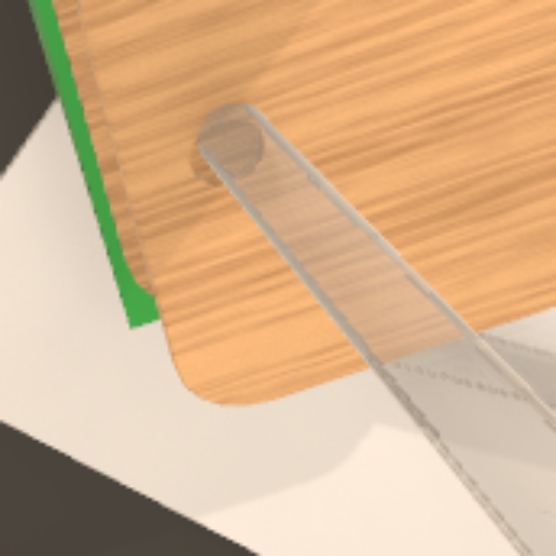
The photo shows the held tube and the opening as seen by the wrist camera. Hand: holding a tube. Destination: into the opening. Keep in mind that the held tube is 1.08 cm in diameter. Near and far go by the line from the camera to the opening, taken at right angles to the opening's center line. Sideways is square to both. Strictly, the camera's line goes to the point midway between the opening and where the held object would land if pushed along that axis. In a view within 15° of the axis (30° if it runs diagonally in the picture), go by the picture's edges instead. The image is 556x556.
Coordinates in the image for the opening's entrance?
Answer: (227, 153)
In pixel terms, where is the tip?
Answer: (233, 136)
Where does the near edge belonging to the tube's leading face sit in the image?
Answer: (215, 109)
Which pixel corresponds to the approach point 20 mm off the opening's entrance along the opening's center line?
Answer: (272, 226)
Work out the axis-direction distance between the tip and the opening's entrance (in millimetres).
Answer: 3 mm
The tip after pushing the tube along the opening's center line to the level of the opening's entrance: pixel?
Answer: (227, 127)
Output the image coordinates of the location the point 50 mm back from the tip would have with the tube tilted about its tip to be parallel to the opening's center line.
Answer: (365, 345)
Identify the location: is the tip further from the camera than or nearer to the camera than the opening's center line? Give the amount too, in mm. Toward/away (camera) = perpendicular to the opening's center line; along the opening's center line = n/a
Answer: nearer, 4 mm
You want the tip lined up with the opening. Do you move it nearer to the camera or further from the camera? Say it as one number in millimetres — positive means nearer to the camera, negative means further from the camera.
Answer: -4
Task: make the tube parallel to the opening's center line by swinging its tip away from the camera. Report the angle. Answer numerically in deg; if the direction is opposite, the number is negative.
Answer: -12
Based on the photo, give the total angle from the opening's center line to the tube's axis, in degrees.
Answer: 13 degrees
